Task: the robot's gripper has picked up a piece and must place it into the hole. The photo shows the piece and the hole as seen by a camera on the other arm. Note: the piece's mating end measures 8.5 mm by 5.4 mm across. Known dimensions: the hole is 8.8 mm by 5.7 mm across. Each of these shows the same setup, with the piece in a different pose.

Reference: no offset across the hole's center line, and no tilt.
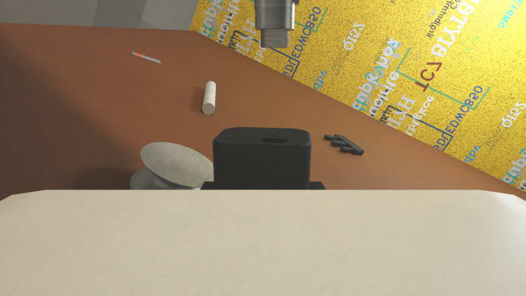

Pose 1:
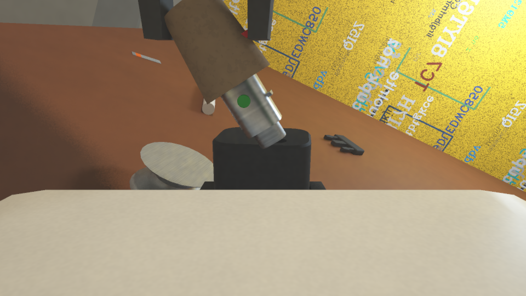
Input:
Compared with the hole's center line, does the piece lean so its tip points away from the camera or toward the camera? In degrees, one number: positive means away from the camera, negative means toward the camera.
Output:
-1

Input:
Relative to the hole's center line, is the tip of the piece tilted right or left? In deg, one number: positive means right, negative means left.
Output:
32

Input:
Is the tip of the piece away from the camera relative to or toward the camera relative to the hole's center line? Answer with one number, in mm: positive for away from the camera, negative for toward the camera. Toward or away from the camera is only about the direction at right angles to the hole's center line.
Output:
-10

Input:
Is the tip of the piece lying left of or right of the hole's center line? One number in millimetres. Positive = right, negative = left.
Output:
0

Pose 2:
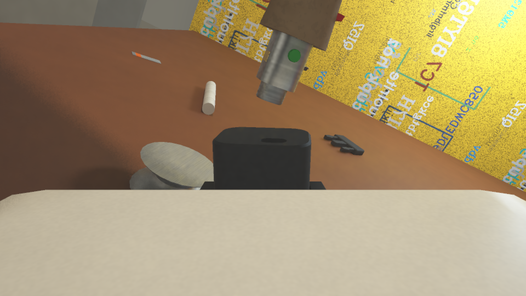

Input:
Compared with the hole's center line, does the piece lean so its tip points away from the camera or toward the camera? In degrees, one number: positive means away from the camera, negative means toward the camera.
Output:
1

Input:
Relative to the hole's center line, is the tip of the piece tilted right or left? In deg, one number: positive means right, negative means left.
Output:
-21

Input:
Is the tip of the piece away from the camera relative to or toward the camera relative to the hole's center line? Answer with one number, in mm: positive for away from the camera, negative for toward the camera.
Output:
-4

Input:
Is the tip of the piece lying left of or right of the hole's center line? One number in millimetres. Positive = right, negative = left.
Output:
-2

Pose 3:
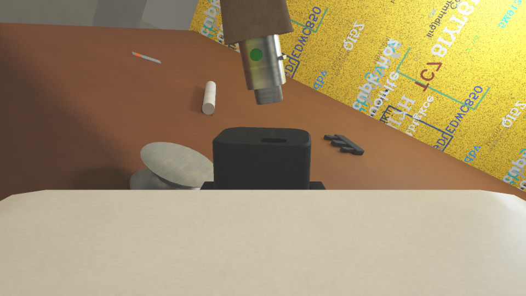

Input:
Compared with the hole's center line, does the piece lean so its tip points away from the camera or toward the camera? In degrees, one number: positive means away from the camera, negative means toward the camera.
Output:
1

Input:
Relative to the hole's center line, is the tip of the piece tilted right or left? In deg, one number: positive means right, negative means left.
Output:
11

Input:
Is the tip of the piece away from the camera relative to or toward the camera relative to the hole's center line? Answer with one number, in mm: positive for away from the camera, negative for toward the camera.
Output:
-1

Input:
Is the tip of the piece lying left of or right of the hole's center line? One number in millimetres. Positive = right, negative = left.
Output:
-1

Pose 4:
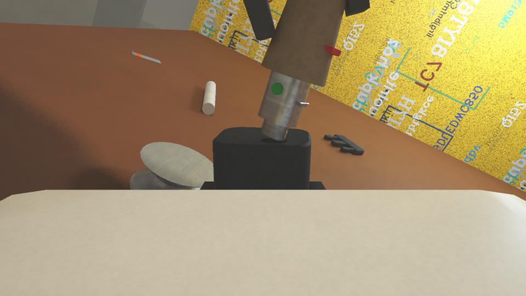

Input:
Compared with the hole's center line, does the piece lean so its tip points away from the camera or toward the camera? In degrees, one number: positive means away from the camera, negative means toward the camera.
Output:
1

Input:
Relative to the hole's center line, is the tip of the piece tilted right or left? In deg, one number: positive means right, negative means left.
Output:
-17

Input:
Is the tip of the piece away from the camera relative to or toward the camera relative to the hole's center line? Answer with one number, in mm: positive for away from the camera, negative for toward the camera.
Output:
-4

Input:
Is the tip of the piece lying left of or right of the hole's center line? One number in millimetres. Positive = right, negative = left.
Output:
0

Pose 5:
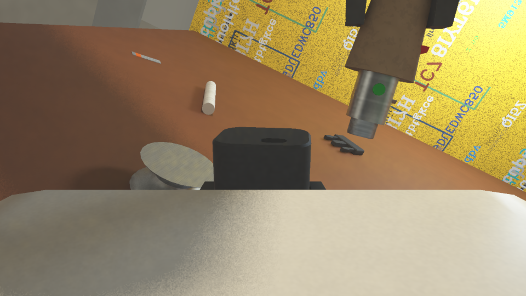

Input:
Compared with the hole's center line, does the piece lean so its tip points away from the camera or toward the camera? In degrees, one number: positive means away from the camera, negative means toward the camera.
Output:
-6

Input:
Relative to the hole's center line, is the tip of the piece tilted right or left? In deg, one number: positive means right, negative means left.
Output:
-13

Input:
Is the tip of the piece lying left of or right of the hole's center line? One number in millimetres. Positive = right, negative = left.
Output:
27

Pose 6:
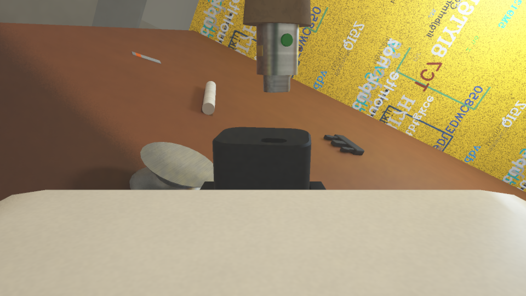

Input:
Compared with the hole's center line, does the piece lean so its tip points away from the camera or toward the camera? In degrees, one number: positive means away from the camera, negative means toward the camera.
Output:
-1

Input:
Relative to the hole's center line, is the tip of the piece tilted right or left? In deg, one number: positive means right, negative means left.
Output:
0

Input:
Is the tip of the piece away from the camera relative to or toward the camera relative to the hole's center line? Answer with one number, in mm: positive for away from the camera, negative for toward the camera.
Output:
-1

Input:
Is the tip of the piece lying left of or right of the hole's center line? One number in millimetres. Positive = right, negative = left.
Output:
1

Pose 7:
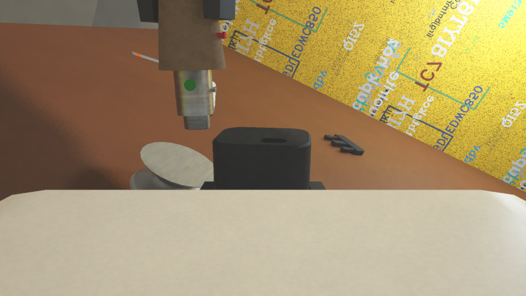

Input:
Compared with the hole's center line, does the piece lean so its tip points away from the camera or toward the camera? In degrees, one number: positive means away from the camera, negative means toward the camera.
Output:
2

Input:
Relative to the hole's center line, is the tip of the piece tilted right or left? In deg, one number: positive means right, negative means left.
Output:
1

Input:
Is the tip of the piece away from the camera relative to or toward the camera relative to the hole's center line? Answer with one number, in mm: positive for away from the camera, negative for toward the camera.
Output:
6

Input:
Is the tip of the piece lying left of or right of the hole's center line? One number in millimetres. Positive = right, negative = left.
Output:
-25
